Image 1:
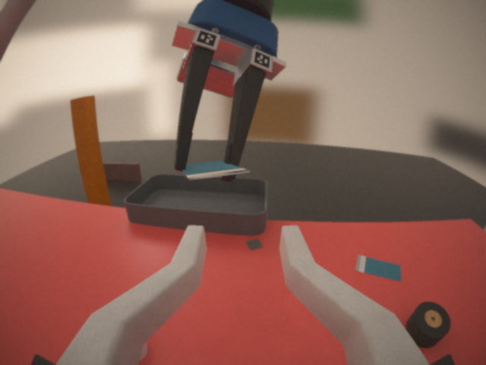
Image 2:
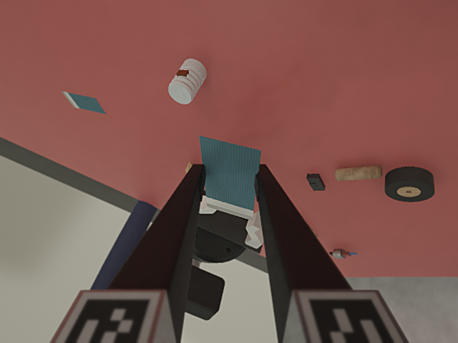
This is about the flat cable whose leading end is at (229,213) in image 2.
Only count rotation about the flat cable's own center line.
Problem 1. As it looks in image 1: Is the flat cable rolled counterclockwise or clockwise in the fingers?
counterclockwise

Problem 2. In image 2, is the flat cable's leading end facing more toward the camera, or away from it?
away

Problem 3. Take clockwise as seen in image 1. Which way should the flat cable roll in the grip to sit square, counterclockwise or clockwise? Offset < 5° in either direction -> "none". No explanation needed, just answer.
clockwise

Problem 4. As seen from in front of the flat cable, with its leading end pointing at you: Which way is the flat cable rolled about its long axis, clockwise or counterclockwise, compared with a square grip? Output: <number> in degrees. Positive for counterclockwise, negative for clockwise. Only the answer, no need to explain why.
20
